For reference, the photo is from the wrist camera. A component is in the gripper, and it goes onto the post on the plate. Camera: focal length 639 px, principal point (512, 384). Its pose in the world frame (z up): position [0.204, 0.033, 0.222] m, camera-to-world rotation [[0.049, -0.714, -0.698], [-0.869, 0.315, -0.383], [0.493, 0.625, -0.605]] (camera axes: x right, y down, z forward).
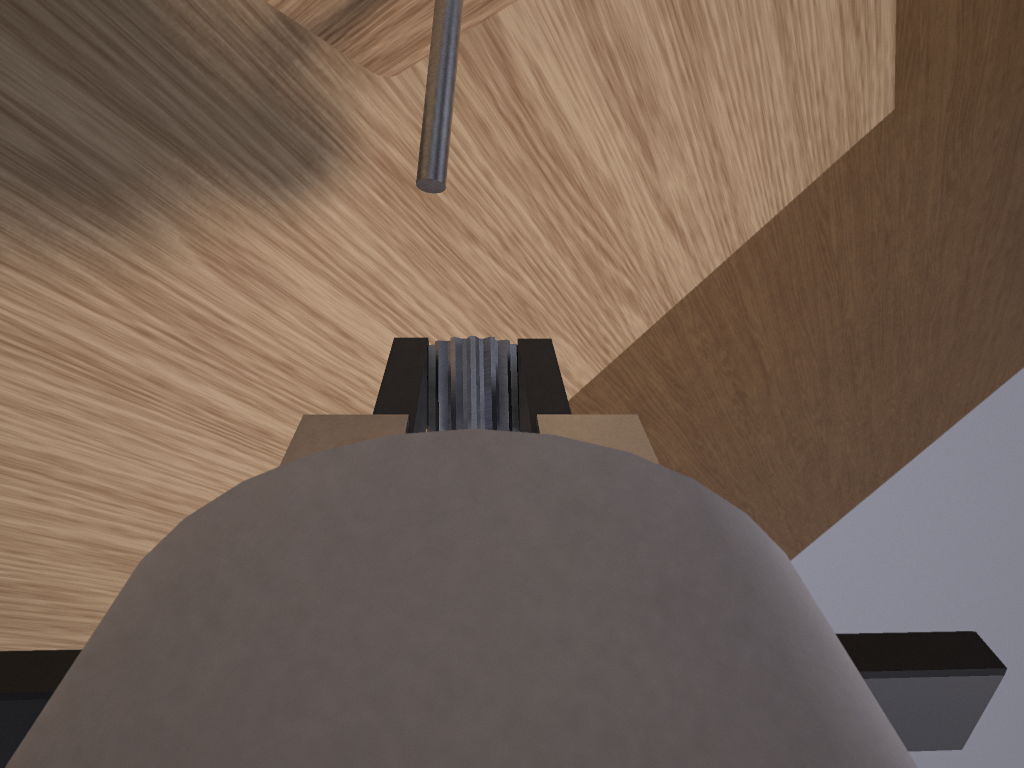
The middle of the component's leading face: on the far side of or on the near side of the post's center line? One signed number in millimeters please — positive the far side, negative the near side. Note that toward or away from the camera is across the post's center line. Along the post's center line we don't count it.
+10

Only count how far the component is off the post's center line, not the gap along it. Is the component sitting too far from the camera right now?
Yes

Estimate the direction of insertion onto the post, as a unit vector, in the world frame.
[0.57, -0.44, -0.69]

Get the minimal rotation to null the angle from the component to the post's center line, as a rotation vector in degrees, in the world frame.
[-5, -3, -2]

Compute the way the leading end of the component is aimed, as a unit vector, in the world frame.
[0.55, -0.36, -0.75]

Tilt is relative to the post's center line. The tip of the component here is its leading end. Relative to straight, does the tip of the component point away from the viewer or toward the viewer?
away

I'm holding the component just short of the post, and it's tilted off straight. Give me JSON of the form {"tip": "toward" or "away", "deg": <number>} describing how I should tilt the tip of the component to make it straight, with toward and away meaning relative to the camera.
{"tip": "toward", "deg": 2}

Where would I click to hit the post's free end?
(430, 186)

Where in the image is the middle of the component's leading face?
(472, 348)

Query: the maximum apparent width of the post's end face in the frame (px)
30 px

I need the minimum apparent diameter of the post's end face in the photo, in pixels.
14 px

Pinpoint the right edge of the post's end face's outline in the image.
(445, 187)

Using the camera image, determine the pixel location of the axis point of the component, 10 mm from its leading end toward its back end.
(473, 392)

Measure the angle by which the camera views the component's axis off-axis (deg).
75°

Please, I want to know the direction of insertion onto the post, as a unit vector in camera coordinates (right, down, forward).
[0.07, -0.98, 0.19]

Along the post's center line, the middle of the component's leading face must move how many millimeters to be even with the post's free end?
33 mm

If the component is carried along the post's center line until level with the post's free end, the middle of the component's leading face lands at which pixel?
(483, 213)

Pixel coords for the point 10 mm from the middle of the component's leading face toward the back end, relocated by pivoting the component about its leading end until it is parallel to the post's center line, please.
(468, 392)
